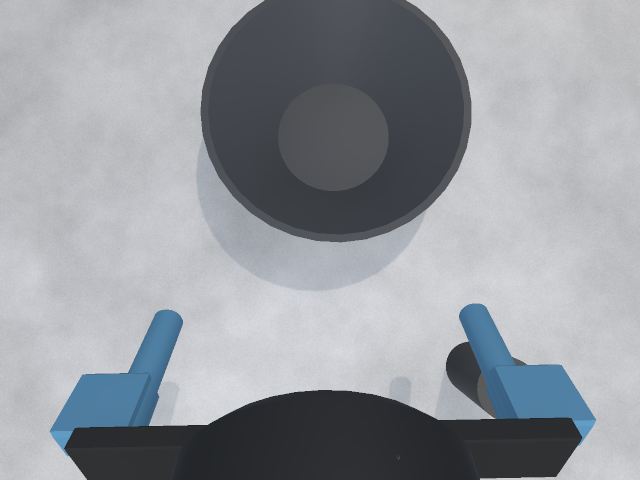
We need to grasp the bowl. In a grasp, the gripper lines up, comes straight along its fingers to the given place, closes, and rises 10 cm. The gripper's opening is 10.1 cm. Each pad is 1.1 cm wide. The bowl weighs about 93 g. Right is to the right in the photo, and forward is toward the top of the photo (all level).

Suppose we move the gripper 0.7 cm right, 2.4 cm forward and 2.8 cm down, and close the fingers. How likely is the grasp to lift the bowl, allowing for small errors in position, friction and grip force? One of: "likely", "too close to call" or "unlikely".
unlikely

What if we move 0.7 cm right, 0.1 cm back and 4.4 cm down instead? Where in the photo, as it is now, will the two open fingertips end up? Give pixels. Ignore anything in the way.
[230, 309] and [440, 304]

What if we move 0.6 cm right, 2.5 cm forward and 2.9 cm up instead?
[174, 241] and [510, 235]

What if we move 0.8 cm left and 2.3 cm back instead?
[158, 381] and [437, 375]

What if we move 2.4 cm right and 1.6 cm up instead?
[240, 321] and [550, 315]

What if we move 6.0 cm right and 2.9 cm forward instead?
[346, 239] and [615, 234]

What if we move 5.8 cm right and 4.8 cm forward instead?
[341, 188] and [606, 182]

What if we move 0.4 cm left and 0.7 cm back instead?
[171, 335] and [446, 329]
